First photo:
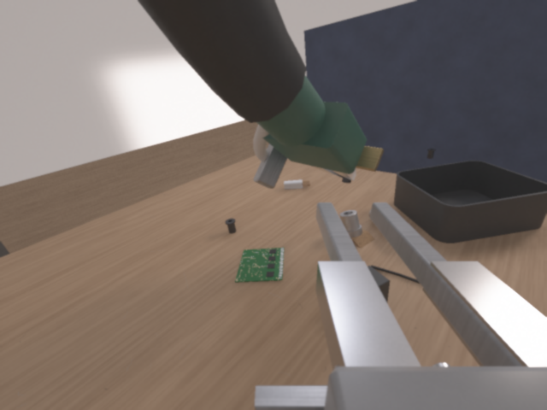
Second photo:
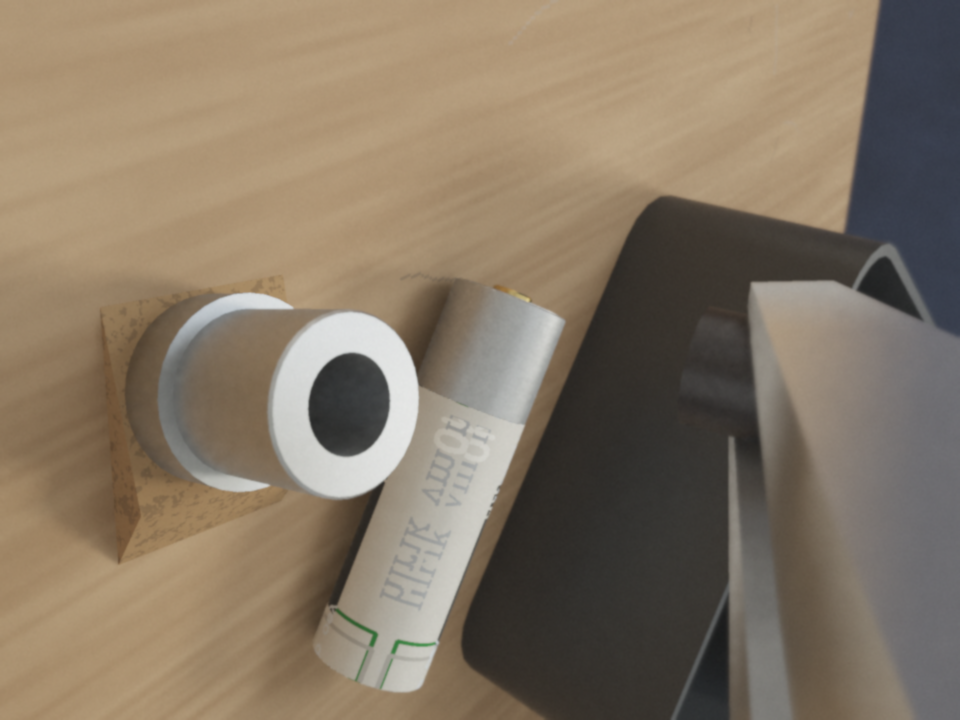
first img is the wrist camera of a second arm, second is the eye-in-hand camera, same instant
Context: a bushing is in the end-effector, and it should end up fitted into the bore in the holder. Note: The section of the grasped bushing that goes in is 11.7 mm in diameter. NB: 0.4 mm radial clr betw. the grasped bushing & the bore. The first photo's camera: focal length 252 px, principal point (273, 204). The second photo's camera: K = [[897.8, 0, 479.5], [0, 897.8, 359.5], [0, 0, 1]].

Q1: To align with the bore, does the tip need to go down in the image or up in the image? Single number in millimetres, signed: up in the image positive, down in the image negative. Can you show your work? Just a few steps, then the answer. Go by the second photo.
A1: Tip at (696, 365), bore at (351, 404)
Gap along the axis ≈ 39.0 mm
Pushed straight in, it lands at (420, 350)
Its miss has a component of 59.7 px up in the image
Scale that way ≈ 8.17 px/mm
Offset = 59.7 / 8.17 = 7.3 mm
Answer: -7.3
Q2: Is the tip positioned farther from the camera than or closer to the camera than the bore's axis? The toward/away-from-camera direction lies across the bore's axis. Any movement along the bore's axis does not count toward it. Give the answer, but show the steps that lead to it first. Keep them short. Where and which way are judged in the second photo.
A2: The second photo: tip at (696, 365), bore at (351, 404)
The first photo: tip at (346, 182), bore at (348, 213)
Let g be the gap along the axis, d the offset away from the second photo's camera, and s the offset downward in the second photo
s ≈ -7.3 mm
In the second photo it looks 32.6 mm out along the axis: 0.64 g + 0.77 d + 0.04 s = 32.6
In the first photo it looks 40.5 mm out along the axis: 0.94 g + 0.15 d - 0.29 s = 40.5
Solving: g = 39.2 mm, d = 10.1 mm
Answer: farther
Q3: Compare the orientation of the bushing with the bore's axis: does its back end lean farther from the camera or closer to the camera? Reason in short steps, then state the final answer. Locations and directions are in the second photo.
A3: If it were straight, the bushing would be seen about 61° from end-on
It's seen about 80° from end-on
Its back end leans 80 - 61 = 19° farther from the camera, so its tip points closer to the camera
Answer: farther
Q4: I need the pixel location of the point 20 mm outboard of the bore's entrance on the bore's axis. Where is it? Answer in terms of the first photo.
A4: (345, 198)
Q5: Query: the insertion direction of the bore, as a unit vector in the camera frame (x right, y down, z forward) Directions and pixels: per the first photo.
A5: [0.27, 0.93, 0.23]
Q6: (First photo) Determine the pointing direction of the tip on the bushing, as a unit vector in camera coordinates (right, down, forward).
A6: [-0.09, 0.94, 0.32]
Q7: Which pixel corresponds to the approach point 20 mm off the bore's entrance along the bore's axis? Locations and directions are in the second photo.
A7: (474, 419)
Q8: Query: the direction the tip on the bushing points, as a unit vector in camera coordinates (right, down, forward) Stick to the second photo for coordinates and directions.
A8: [-0.89, -0.24, 0.40]
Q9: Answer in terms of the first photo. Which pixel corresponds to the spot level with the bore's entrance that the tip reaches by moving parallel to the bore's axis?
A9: (352, 209)
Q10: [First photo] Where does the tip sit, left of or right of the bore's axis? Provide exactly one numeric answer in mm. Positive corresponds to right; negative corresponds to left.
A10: 5.9
